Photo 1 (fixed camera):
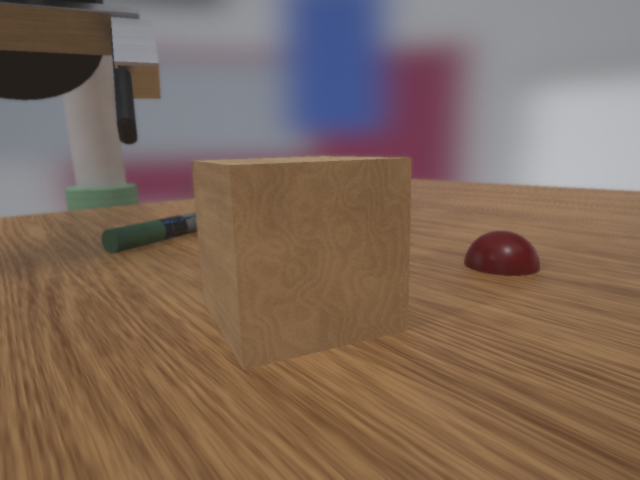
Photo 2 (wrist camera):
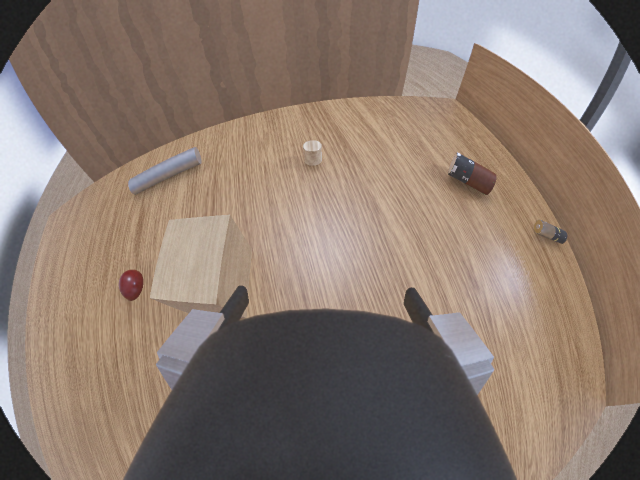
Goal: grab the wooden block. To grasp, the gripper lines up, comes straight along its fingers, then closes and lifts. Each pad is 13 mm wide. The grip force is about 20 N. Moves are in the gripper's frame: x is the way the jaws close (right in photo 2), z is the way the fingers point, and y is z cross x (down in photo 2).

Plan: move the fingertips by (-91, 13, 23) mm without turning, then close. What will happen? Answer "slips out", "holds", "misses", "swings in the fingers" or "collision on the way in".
holds

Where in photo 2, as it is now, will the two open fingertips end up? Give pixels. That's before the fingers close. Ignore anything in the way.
(161, 283) and (257, 293)

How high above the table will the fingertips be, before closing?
46 mm

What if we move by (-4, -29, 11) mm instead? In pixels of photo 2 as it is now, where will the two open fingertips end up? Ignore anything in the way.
(243, 240) and (399, 242)

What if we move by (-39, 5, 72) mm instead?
(234, 255) and (332, 257)
